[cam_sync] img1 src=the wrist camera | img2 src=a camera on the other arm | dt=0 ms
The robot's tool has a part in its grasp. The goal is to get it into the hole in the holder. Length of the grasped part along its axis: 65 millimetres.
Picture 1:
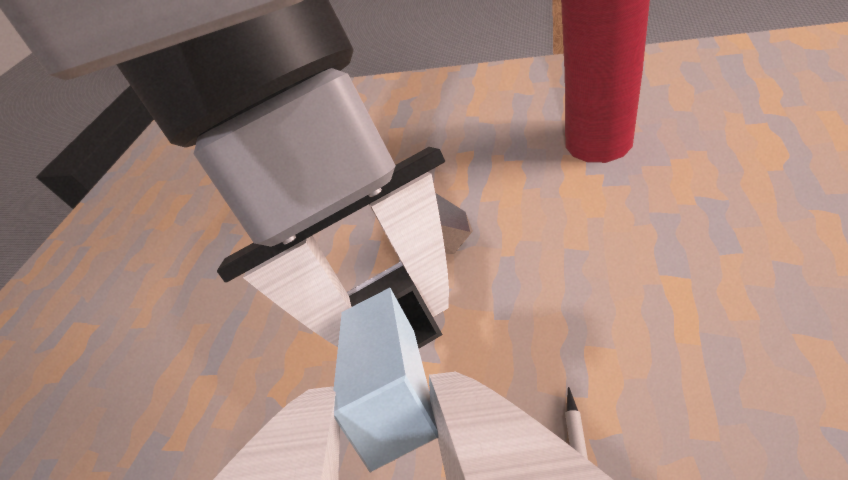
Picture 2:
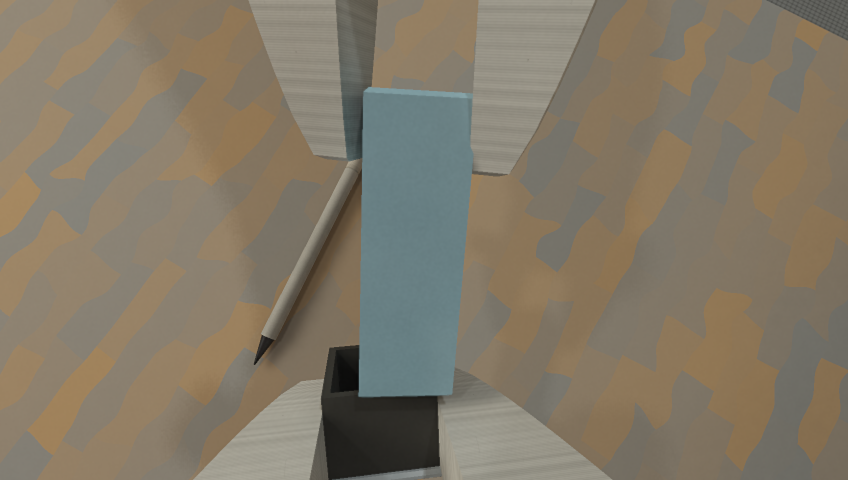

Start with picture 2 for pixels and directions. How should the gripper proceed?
Swing the part's rear end 5° left and 6° away from the camera, pivoting on its tip. Move the part 6.1 mm left and 8.3 mm away from the camera. Then guide it straight in.

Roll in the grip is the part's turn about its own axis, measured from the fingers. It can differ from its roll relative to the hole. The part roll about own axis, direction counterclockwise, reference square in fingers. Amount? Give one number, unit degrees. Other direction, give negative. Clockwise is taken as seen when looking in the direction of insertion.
23
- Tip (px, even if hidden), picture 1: (378, 320)
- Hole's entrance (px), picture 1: (400, 327)
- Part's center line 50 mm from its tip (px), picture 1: (384, 392)
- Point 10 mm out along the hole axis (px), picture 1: (405, 339)
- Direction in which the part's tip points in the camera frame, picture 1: [-0.13, -0.24, 0.96]
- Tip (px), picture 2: (402, 371)
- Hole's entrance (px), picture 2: (378, 365)
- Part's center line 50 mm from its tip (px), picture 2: (412, 167)
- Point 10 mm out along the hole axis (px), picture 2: (375, 329)
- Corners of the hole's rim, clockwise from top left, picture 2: (336, 350), (416, 342), (427, 383), (330, 393)
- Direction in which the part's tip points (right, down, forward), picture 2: [-0.06, 0.95, 0.30]
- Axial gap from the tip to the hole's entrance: 2.0 mm
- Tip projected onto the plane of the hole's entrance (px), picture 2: (403, 379)
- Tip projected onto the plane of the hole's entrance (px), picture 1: (377, 318)

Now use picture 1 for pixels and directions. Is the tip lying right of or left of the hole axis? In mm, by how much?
Left, 7.1 mm

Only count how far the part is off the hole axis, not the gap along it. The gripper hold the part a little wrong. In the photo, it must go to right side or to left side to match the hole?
Right side
